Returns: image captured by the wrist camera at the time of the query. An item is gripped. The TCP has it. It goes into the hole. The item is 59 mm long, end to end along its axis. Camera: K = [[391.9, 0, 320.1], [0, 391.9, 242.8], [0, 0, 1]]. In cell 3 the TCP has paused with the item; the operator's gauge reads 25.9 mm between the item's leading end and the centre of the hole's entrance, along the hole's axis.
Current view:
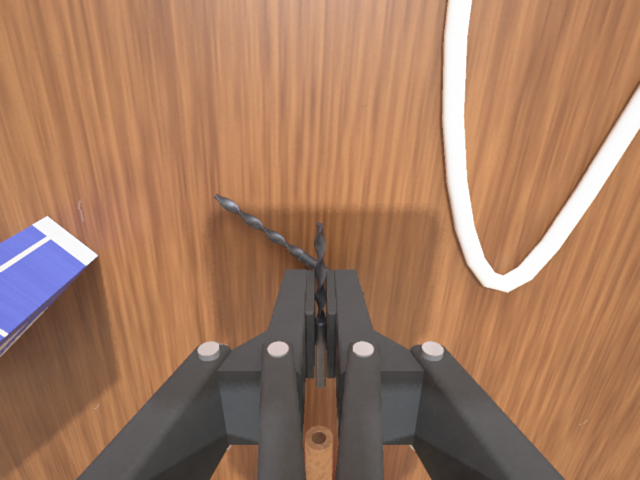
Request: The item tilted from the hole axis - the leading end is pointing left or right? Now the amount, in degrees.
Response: 0 deg

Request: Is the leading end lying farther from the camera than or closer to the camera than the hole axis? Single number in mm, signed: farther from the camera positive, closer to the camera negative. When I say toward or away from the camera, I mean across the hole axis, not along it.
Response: -0.1
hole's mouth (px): (318, 437)
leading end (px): (321, 385)
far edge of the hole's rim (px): (318, 431)
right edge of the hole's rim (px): (325, 437)
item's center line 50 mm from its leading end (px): (320, 254)
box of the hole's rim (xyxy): [311, 431, 325, 443]
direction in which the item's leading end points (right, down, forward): [0.01, 0.90, 0.43]
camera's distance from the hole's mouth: 16.2 cm
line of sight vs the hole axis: 39 deg
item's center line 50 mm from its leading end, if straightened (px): (321, 254)
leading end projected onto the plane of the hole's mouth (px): (321, 437)
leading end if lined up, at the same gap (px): (318, 384)
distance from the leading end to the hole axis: 0.8 mm
